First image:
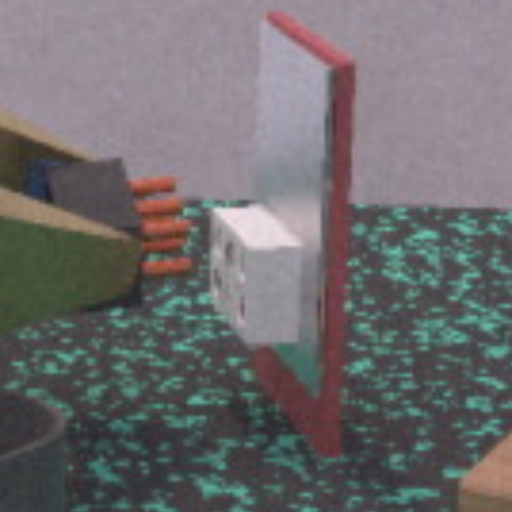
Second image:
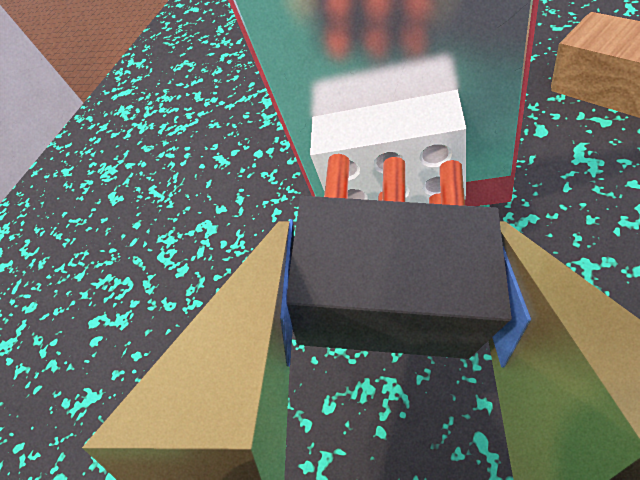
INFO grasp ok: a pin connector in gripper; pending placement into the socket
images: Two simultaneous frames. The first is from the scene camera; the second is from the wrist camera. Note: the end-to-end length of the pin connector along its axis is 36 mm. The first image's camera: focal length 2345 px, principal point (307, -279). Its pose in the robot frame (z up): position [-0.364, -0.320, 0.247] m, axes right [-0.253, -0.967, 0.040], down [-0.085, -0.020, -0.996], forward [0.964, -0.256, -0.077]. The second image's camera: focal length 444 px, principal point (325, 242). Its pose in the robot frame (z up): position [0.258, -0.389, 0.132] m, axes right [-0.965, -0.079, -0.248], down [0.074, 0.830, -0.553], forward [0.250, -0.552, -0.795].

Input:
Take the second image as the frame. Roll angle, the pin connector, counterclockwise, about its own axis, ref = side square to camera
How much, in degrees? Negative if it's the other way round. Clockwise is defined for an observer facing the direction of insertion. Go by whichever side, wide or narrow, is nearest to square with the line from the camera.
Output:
-6.0
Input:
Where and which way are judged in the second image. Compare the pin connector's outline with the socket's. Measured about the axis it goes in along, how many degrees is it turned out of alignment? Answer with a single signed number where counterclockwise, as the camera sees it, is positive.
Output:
-13.8 degrees
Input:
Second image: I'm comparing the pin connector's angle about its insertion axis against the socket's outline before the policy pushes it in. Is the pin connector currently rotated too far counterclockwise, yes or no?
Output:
No.
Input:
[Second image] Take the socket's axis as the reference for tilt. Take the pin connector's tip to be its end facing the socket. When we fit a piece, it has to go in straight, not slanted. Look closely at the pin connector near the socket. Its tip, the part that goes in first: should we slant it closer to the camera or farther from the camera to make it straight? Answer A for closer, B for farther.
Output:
B
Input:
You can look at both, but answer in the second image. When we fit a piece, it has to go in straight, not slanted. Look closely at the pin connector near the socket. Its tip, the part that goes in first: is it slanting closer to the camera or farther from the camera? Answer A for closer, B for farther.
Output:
A
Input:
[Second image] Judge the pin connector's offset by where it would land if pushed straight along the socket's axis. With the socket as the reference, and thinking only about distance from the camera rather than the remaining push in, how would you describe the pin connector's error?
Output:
Closer to the camera than the target
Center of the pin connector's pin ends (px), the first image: (181, 225)
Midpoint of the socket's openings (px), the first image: (229, 275)
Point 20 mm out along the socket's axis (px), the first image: (160, 279)
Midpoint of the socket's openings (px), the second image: (392, 178)
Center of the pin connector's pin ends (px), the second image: (391, 180)
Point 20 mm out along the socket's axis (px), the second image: (396, 238)
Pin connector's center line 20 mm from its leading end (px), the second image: (389, 259)
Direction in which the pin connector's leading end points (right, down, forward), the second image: [0.08, -0.87, 0.48]
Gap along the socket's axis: 14.7 mm
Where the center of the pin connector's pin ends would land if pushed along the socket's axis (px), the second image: (387, 136)
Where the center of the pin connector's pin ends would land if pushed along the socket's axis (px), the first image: (232, 222)
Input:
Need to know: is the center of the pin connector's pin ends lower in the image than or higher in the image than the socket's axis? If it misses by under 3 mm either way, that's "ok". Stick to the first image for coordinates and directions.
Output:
Higher
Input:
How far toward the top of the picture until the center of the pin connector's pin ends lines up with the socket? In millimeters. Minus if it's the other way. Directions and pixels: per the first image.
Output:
-14.4
